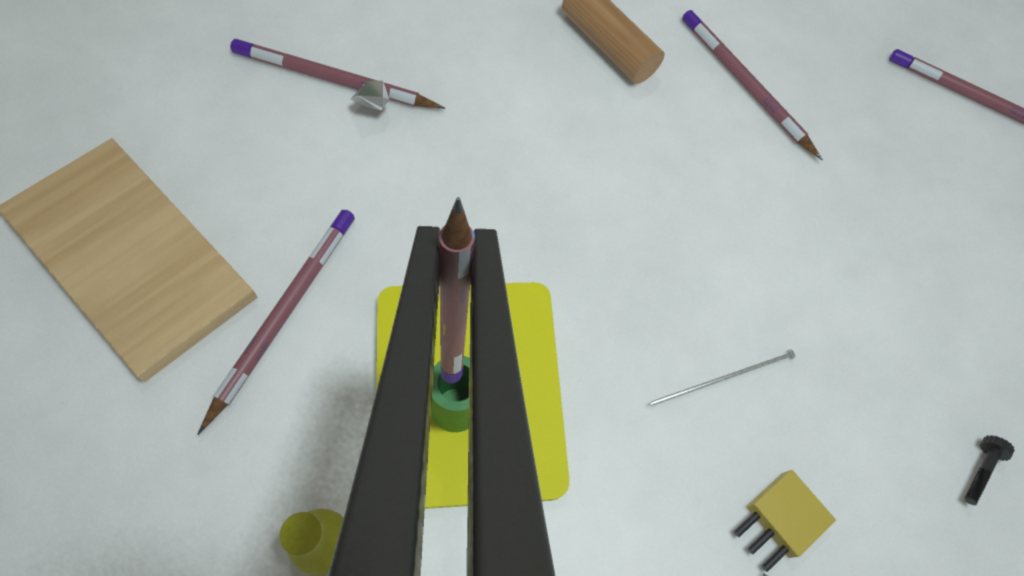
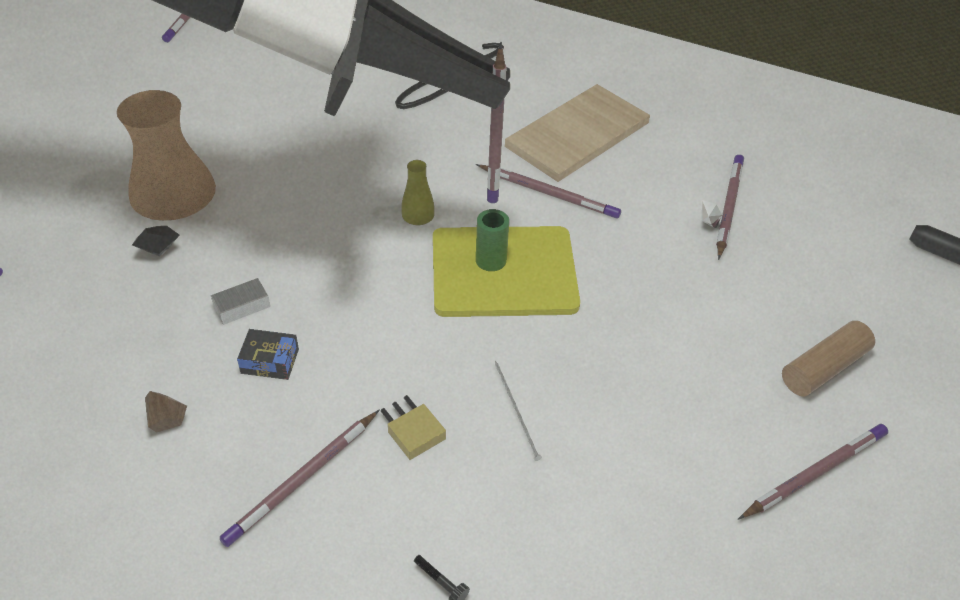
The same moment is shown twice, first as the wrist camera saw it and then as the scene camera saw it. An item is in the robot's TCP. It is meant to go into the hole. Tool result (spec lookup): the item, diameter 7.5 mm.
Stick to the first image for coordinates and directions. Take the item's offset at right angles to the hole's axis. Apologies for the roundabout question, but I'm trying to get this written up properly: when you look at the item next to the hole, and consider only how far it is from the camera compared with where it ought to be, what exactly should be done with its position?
Move it farther from the camera
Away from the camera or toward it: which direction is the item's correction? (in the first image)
Away from the camera.
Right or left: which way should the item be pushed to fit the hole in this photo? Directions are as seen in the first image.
It should be pushed to the right.
